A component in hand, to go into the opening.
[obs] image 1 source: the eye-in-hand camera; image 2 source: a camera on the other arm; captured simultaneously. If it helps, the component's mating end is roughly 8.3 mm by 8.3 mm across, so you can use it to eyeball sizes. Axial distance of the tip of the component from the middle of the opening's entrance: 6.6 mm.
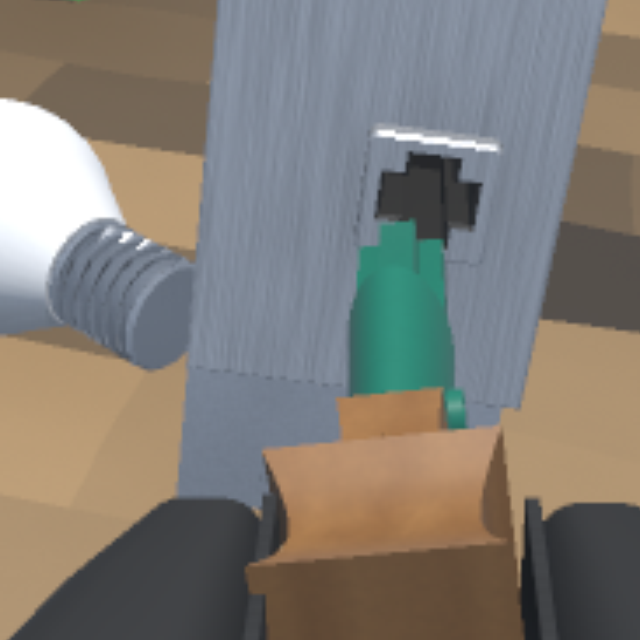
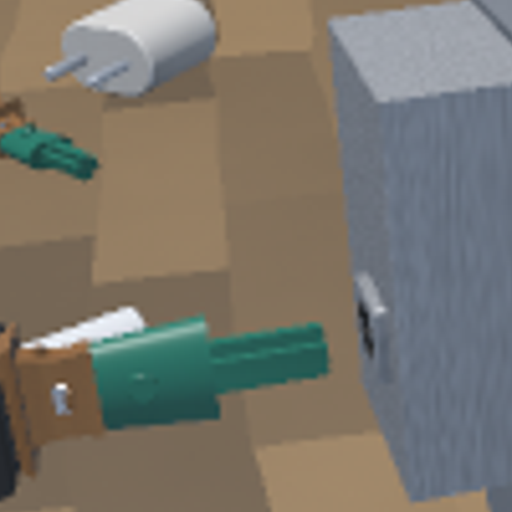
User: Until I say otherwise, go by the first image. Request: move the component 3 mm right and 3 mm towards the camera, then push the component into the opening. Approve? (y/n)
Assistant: No. Roll the component 15.3° clockwise, as seen from its tail end. Then make that move, and slide it straight in.
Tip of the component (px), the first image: [402, 257]
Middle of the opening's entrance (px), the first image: [427, 201]
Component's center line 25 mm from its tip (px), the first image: [401, 391]
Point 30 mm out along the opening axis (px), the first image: [430, 353]
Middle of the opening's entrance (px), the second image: [366, 330]
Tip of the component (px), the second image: [325, 348]
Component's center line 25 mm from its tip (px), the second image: [171, 374]
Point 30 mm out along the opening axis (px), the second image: [179, 362]
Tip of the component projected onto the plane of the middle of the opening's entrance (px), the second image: [364, 341]
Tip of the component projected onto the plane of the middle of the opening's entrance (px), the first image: [402, 227]
